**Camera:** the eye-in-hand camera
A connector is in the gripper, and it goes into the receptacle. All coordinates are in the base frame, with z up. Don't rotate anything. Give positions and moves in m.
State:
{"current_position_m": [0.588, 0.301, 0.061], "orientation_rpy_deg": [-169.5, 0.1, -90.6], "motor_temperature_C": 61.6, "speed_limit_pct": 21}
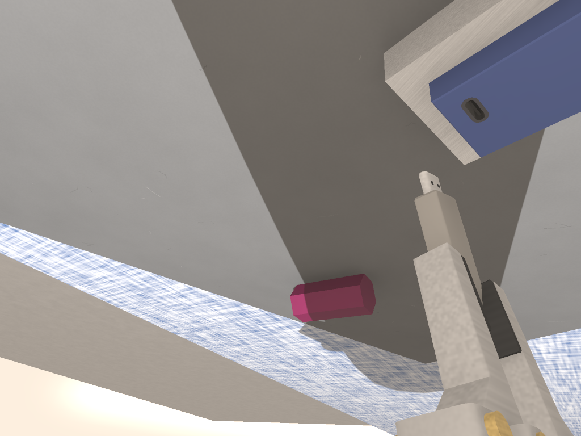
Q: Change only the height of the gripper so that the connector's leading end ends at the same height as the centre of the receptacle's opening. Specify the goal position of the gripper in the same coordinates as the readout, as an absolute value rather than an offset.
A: [0.588, 0.301, 0.039]
